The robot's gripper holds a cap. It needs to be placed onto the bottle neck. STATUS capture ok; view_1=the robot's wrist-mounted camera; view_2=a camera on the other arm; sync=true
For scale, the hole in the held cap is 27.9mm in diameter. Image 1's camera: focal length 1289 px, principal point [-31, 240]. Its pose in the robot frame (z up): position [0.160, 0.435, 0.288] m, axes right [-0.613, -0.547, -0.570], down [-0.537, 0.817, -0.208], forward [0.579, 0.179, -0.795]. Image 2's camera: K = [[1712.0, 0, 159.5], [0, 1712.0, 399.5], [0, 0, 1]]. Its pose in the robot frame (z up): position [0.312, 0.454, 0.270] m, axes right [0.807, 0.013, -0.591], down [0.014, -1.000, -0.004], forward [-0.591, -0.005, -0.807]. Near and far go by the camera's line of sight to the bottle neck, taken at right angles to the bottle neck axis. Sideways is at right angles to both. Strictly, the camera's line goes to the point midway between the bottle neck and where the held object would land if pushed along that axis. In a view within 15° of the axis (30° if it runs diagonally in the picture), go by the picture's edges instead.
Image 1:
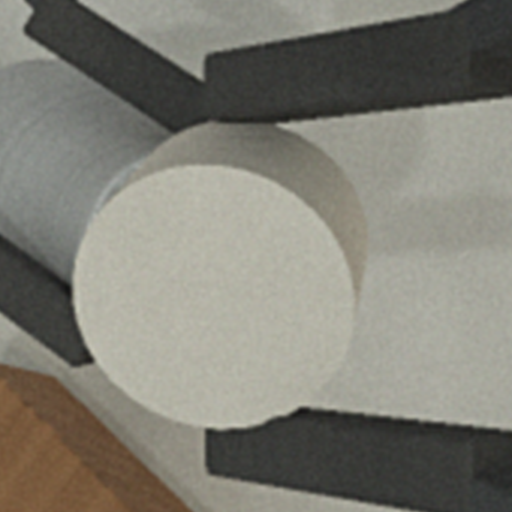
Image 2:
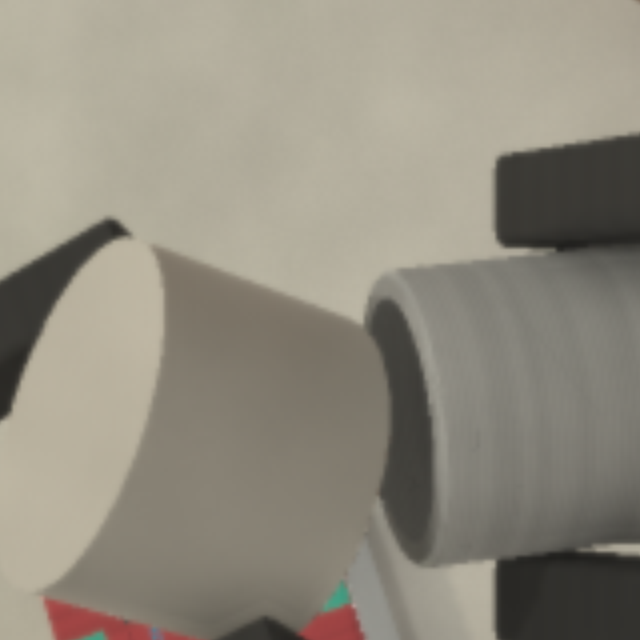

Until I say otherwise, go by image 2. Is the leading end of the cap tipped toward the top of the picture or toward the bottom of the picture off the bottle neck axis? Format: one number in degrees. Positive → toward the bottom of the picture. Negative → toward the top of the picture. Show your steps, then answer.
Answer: Leading end at [289, 482]
20 mm back along its center line: [88, 417]
If it were straight, that would be at [64, 509]
The difference has a component of 88.3 px toward the top of the picture
At about 11.71 px/mm, that's 88.3 / 11.71 = 7.5 mm
Its back end leans asin(7.5 / 20) = 22° that way, so its leading end points toward the bottom of the picture
=> 22
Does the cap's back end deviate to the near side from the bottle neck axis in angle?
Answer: yes
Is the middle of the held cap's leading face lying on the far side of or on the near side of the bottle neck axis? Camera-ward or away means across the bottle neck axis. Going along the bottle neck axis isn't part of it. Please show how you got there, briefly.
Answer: Image 2: leading end at [289, 482], bottle neck at [398, 419]
Image 1: leading end at [239, 240], bottle neck at [182, 248]
Let g be the gap along the axis, d the offset away from image 2's camera, and s the offset downward in image 2
s ≈ 4.3 mm
In image 2 it looks 10.2 mm out along the axis: 0.97 g + 0.24 d = 10.2
In image 1 it looks 5.7 mm out along the axis: 0.33 g + 0.94 d + 0.02 s = 5.7
Solving: g = 9.9 mm, d = 2.5 mm
=> far side
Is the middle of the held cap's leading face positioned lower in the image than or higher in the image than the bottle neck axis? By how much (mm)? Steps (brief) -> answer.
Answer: Leading end at [289, 482], bottle neck at [398, 419]
Gap along the axis ≈ 9.9 mm
Pushed straight on, it lands at [397, 469]
Its miss has a component of 48.9 px toward the bottom of the picture
Scale that way ≈ 11.32 px/mm
Offset = 48.9 / 11.32 = 4.3 mm
=> 4.3 mm lower
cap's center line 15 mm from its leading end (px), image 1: [218, 280]
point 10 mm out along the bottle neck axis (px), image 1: [205, 261]
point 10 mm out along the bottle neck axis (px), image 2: [286, 433]
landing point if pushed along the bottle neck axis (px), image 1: [214, 229]
